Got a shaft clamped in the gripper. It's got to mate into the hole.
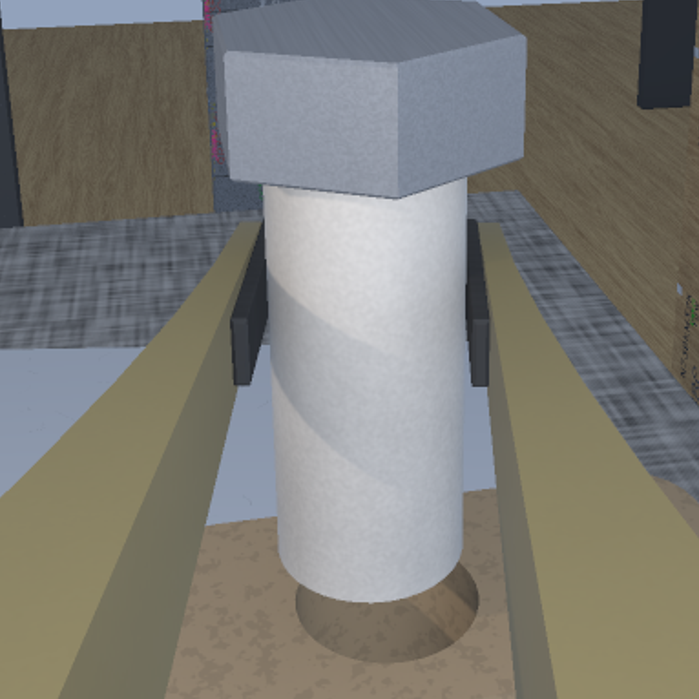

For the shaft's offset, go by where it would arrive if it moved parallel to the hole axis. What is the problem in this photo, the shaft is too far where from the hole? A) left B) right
A
